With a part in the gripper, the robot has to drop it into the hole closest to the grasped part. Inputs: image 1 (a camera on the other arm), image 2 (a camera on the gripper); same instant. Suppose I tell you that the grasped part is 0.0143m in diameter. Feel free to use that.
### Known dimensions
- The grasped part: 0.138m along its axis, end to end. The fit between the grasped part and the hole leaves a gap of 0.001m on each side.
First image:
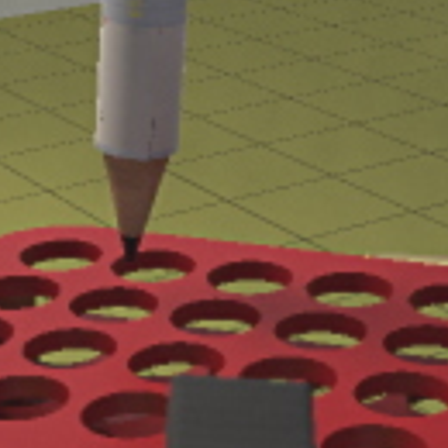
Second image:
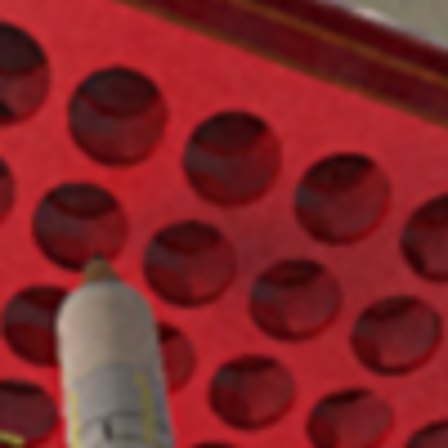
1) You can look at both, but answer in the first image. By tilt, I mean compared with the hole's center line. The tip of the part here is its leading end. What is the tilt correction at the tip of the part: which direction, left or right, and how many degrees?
Right, 5.3°

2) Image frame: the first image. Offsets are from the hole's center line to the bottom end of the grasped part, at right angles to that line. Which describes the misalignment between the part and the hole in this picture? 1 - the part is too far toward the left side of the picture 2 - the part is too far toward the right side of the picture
2

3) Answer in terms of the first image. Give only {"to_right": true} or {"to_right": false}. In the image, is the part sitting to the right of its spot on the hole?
{"to_right": true}

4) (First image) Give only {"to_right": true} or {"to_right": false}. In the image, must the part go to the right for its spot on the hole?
{"to_right": false}
